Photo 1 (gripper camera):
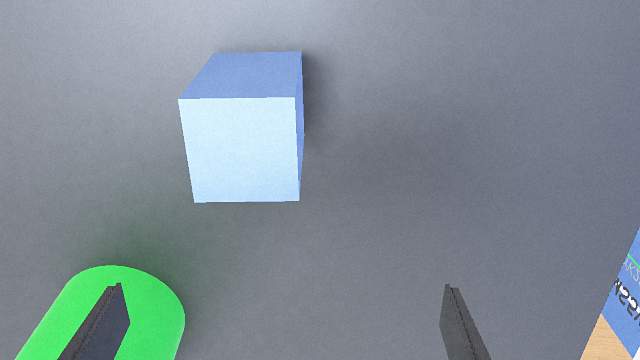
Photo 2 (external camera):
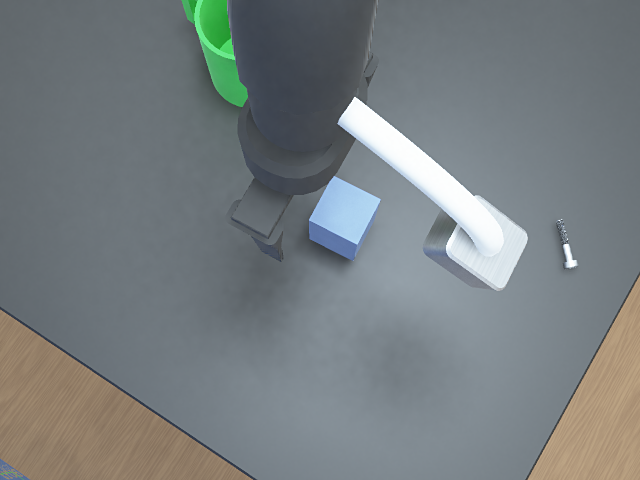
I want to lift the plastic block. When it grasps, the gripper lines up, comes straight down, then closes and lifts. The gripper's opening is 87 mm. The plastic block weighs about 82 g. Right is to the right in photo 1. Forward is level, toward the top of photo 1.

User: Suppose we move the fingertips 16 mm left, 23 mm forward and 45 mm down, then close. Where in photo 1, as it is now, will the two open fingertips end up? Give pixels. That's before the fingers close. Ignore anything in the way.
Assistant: [111, 157] and [372, 158]

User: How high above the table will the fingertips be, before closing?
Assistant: 67 mm

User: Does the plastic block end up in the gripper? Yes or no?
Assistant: No
